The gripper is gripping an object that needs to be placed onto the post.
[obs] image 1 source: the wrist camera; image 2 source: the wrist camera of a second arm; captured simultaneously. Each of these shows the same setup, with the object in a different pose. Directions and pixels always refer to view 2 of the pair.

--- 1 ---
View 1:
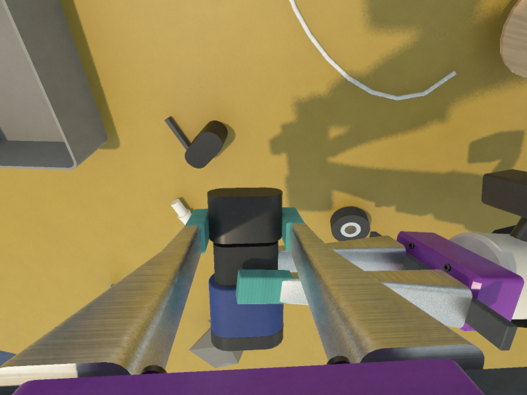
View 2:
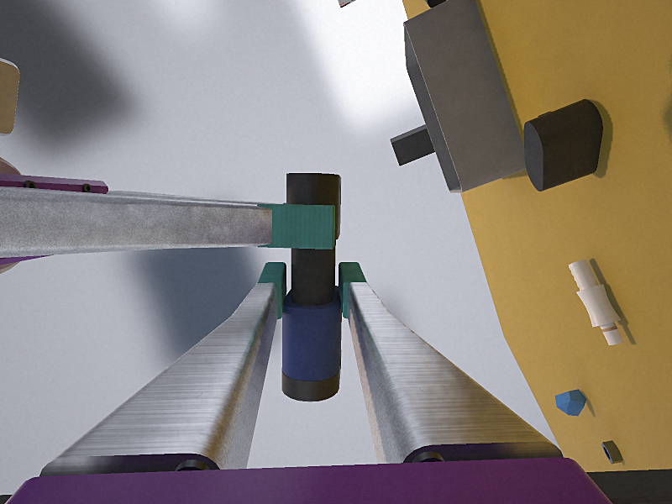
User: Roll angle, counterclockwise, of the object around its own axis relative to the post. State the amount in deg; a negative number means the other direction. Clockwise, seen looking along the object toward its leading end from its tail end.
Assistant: 0
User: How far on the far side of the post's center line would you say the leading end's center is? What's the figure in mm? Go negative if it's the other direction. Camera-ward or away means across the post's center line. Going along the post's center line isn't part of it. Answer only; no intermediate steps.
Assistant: 0.0
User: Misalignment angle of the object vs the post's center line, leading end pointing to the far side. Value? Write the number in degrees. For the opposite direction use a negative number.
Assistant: 0
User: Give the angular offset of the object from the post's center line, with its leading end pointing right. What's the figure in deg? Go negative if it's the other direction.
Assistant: 0
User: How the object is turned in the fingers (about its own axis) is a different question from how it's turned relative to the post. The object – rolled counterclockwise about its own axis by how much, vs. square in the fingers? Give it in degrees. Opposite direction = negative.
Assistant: 0

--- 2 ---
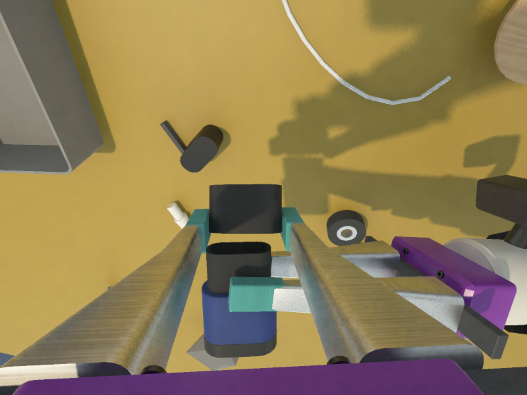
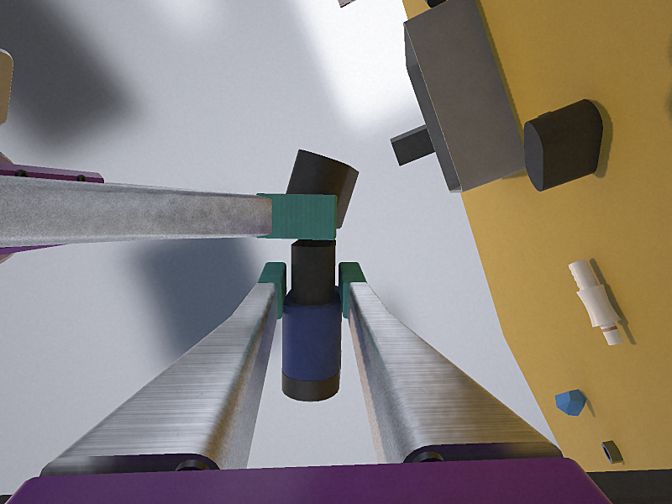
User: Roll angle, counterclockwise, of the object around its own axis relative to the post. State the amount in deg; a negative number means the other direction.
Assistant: -10
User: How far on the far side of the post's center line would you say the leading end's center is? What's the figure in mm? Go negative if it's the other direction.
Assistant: -4.1
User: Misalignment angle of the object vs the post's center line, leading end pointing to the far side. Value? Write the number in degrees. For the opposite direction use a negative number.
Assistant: 3
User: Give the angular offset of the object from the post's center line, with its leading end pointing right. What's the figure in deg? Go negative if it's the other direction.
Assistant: -16
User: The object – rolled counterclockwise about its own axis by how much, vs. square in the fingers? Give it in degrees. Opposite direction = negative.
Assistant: -10

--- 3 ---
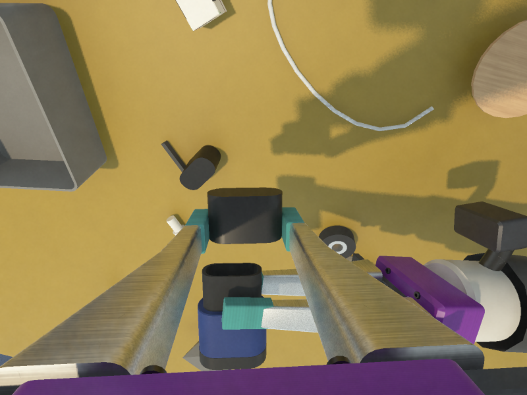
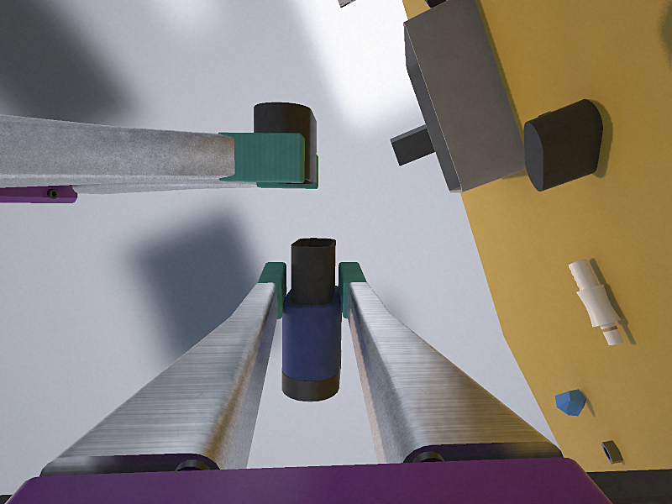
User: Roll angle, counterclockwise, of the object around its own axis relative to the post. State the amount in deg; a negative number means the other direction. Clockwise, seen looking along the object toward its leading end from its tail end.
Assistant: 0
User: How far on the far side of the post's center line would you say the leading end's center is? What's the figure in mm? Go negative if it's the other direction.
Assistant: -7.1
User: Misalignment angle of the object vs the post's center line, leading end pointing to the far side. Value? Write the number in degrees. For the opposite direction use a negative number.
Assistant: -1
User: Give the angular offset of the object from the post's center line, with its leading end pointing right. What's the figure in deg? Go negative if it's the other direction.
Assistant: 0
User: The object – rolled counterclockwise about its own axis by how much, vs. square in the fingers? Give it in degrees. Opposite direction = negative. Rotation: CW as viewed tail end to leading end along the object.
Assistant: 0
